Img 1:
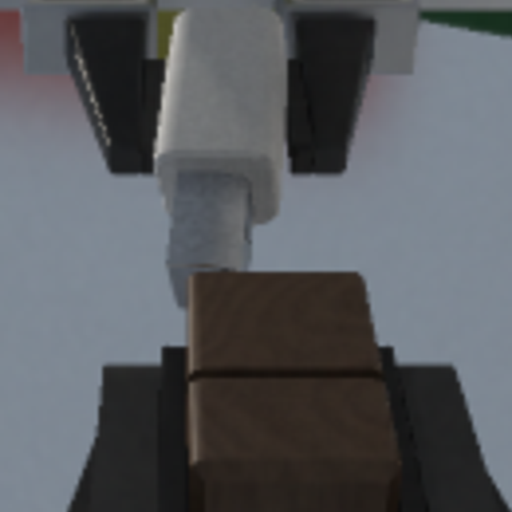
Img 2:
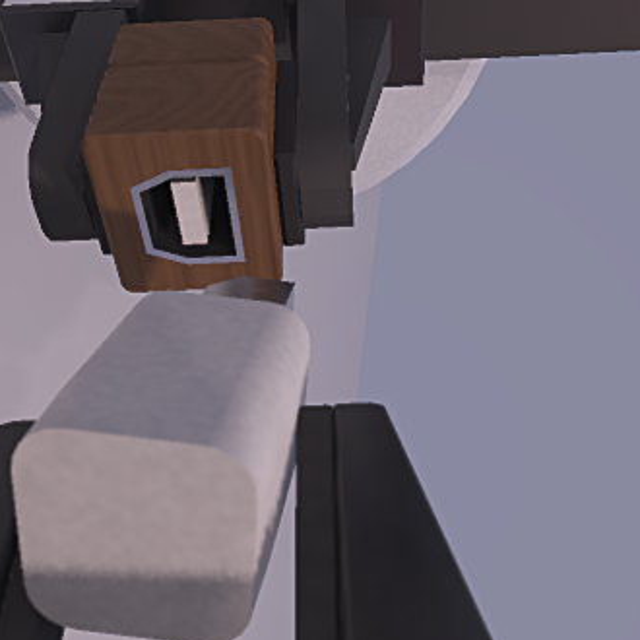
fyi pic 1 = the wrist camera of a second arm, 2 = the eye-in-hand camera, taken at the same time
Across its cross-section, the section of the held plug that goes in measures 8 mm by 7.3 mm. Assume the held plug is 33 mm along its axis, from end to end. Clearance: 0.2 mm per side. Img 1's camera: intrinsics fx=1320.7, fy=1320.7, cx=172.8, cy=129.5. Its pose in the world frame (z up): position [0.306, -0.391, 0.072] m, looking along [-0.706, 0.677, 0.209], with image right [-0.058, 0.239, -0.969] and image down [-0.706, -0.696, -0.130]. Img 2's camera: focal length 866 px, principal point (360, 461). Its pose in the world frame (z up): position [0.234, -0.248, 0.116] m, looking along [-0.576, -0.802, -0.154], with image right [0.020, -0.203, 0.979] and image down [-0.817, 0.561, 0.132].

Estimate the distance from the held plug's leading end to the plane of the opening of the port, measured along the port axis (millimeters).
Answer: 11 mm
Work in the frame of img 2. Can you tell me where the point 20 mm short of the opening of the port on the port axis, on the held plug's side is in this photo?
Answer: (166, 368)
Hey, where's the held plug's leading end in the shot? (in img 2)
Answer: (250, 321)
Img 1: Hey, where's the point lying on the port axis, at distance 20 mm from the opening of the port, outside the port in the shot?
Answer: (260, 214)
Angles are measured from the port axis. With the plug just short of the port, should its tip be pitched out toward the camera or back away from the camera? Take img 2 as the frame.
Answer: Out toward the camera
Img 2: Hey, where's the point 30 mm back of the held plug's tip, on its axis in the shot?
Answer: (152, 512)
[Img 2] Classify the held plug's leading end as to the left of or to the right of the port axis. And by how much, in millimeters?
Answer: Right, 6 mm
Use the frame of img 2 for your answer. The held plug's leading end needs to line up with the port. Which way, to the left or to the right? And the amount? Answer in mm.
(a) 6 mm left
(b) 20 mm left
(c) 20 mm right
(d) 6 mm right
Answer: a
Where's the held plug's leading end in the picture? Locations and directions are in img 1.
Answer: (207, 289)
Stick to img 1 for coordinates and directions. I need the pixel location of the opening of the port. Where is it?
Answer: (272, 340)
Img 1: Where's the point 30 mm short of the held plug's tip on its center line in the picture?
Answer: (229, 65)
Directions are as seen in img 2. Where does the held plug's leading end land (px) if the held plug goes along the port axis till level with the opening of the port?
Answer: (254, 243)
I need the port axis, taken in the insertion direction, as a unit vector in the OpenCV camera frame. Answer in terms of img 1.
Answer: [0.00, 0.52, -0.85]
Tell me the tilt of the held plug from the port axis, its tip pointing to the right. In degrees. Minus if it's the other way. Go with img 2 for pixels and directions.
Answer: 10
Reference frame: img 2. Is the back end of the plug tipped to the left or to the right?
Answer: left
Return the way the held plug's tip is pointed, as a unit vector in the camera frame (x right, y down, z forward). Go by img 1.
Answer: [-0.10, 0.77, -0.62]
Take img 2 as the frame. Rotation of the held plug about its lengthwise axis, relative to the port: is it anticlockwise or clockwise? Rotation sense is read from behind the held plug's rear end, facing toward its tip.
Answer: Clockwise
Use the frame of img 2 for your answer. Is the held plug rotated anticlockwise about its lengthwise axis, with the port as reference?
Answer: No
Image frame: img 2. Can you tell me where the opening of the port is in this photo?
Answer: (188, 219)
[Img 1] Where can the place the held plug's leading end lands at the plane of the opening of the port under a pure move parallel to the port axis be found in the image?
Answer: (209, 365)
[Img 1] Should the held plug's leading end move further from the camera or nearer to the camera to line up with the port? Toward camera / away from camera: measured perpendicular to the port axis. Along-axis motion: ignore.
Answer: Nearer
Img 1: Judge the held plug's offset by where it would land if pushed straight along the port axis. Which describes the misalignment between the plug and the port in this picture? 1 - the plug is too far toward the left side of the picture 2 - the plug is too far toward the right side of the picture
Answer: 1
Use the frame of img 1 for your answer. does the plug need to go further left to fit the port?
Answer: no
